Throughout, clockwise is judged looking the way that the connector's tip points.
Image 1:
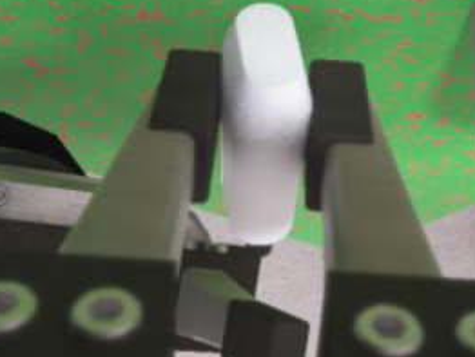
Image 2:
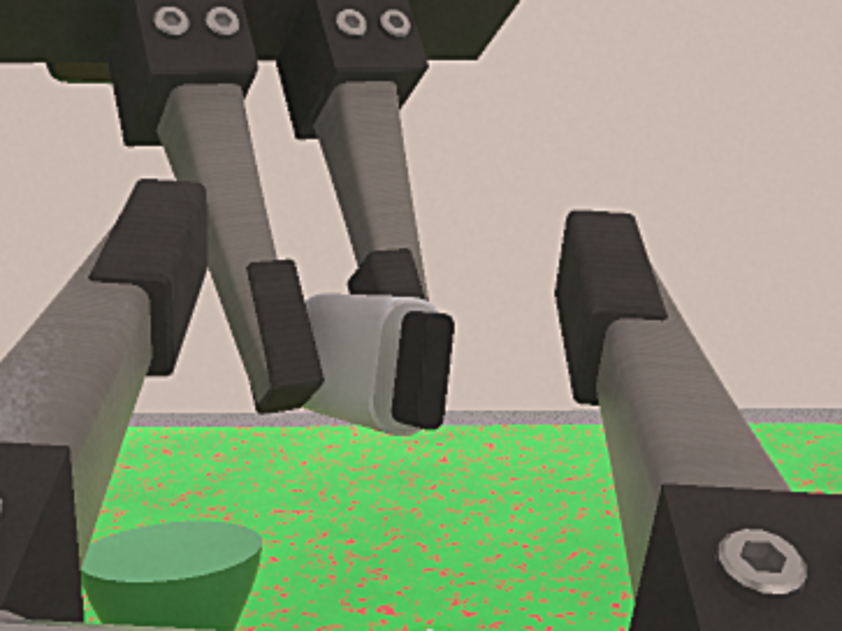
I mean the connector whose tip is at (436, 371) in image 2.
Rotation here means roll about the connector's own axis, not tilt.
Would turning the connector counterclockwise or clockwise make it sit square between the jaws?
Clockwise
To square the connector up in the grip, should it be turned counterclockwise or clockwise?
Clockwise
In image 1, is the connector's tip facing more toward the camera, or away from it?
Away
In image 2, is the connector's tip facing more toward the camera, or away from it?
Toward
